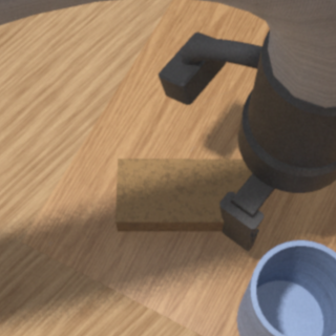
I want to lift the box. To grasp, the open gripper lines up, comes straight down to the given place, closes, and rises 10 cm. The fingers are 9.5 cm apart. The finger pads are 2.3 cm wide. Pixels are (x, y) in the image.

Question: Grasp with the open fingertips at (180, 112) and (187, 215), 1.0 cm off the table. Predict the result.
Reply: A finger hits the box on the way in.
